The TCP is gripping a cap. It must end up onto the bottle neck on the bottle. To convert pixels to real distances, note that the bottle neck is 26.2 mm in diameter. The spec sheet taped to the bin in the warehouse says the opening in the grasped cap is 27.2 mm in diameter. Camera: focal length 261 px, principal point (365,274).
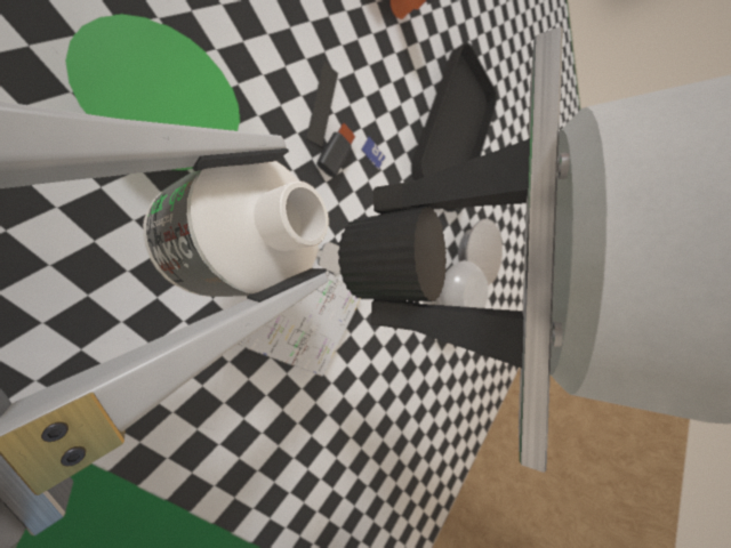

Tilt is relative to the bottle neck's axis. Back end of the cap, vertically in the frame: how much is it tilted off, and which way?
2°, down
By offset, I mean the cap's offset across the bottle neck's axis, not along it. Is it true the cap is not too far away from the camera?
No
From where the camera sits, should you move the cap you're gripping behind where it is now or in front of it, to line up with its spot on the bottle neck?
In front
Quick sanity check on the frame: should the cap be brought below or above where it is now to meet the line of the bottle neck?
Above
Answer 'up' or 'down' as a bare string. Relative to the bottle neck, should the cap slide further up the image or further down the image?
up
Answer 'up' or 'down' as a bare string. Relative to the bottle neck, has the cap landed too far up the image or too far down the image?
down
